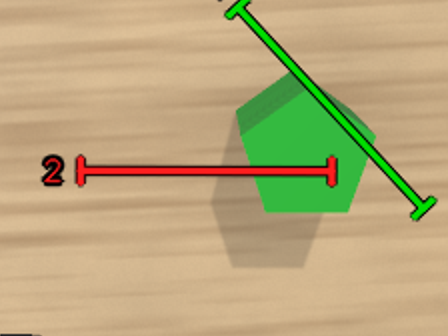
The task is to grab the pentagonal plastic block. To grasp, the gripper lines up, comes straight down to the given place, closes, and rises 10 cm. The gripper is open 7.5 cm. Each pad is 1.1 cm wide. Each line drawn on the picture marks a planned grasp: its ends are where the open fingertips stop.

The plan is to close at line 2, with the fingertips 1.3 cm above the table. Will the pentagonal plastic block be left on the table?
Yes.
